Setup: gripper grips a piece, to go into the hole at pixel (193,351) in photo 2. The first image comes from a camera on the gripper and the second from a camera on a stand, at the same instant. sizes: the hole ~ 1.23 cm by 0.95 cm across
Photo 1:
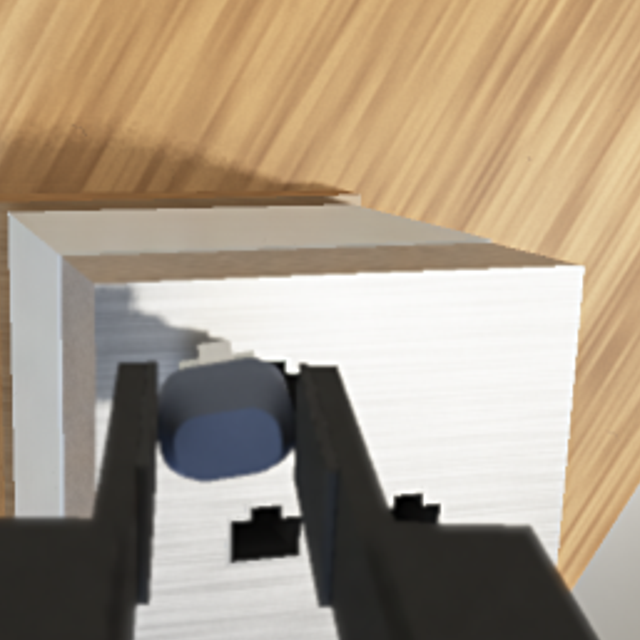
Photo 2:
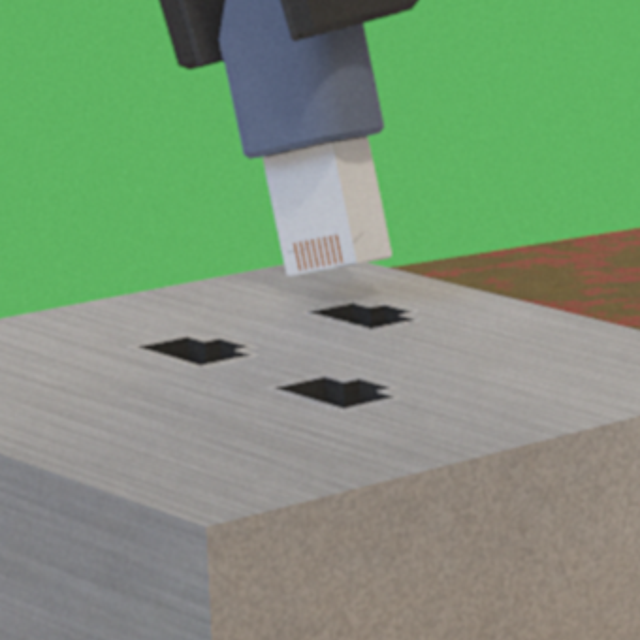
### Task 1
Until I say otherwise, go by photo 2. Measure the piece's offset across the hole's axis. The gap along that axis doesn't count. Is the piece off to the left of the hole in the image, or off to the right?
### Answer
It's off to the right.
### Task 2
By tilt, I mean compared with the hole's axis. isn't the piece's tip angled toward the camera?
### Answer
yes
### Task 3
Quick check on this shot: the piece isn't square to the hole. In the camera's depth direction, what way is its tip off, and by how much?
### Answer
Toward the camera, 12.7°
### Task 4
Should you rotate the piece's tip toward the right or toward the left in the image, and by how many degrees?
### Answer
Toward the left, 9.5°
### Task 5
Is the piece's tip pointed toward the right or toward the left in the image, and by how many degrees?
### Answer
Toward the right, 9.5°
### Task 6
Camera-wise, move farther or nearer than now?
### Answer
Nearer
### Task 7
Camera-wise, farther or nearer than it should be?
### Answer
Farther
